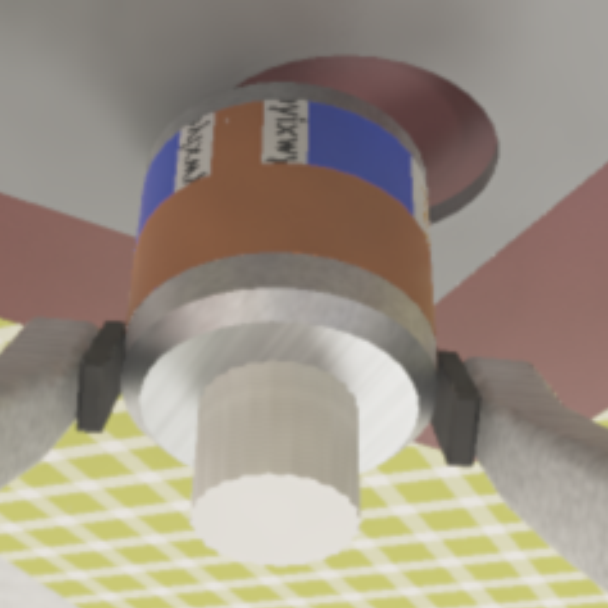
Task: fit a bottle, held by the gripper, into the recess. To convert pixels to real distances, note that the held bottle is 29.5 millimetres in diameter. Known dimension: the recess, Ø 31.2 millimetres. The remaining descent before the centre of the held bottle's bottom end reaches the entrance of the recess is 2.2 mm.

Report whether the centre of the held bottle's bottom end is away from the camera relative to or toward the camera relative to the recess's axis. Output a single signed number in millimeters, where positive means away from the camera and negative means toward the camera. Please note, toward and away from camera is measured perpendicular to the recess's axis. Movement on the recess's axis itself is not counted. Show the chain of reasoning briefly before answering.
Leading end at (285, 176), recess at (349, 154)
Gap along the axis ≈ 2.2 mm
Pushed straight in, it lands at (286, 159)
Its miss has a component of 9.3 px away from the camera
Scale that way ≈ 5.76 px/mm
Offset = 9.3 / 5.76 = 1.6 mm
Answer: 1.6
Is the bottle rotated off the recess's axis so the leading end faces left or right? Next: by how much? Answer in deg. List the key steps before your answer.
Leading end at (285, 176)
30 mm back along its center line: (278, 403)
If it were straight, that would be at (265, 430)
The difference has a component of 11.9 px right
At about 10.67 px/mm, that's 11.9 / 10.67 = 1.1 mm
Its rear end leans asin(1.1 / 30) = 2° that way, so its leading end points left
Answer: Left, 2°
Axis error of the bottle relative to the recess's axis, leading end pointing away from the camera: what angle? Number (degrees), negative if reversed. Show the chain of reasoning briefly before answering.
If it were straight, the bottle would be seen about 53° from end-on
It's seen about 44° from end-on
Its rear end leans 53 - 44 = 9° toward the camera, so its leading end points away from the camera
Answer: 9
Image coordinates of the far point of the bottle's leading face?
(282, 257)
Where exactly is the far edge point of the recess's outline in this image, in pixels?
(341, 237)
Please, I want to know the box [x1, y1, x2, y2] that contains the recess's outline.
[202, 56, 498, 237]
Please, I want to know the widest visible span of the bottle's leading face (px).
240 px
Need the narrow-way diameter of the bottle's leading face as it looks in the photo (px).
172 px
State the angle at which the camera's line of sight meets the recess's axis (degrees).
52°
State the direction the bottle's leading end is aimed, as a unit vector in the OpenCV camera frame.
[0.04, -0.75, 0.66]
